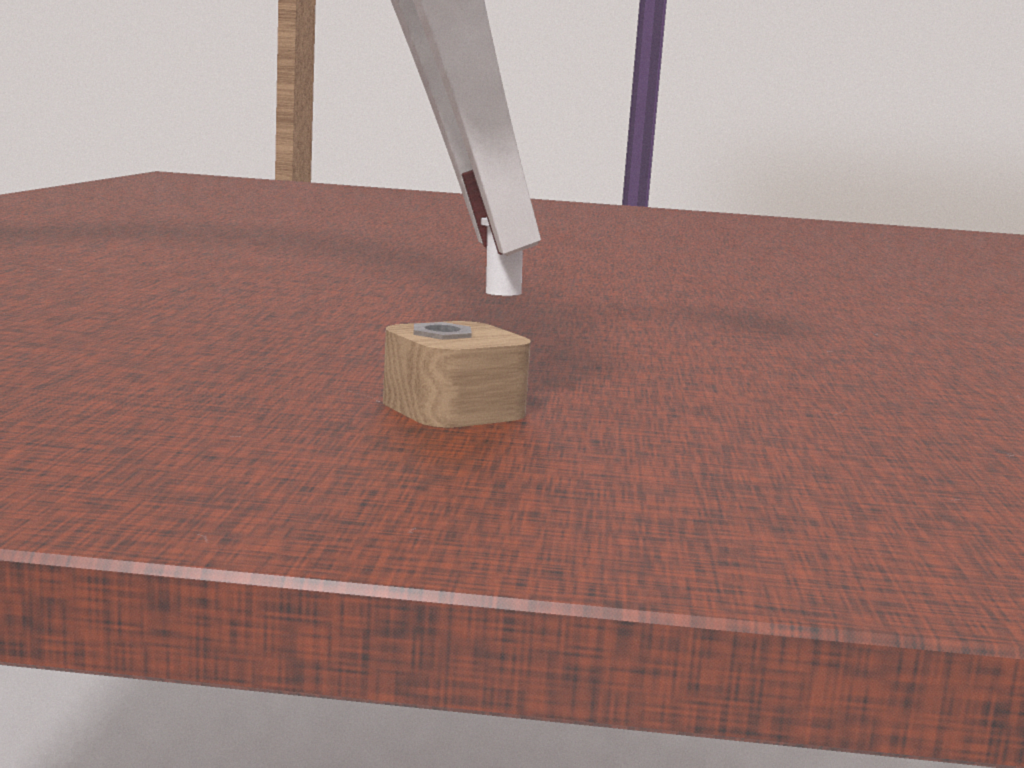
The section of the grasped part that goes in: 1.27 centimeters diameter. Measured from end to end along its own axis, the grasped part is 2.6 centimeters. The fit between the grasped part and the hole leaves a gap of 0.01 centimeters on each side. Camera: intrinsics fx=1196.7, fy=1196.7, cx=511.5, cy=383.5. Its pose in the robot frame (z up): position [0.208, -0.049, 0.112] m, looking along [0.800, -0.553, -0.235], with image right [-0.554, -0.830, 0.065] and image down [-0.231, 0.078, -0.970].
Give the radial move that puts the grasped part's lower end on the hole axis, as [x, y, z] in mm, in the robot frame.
[6.3, 21.0, 0.0]
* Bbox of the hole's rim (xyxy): [424, 324, 460, 331]
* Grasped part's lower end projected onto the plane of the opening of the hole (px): (501, 328)
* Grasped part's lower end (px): (503, 293)
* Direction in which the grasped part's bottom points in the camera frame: [-0.03, 0.98, 0.20]
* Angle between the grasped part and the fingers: 20°
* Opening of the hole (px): (442, 328)
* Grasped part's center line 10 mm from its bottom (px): (504, 265)

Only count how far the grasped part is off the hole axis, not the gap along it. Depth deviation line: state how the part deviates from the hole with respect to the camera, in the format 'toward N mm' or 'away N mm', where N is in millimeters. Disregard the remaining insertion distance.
away 6.0 mm

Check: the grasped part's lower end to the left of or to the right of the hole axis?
Right

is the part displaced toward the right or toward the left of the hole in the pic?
toward the right
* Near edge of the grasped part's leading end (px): (504, 295)
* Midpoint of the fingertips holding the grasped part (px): (510, 244)
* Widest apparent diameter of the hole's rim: 36 px
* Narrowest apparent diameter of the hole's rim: 7 px
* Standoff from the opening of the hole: 13.1 mm
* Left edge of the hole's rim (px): (424, 327)
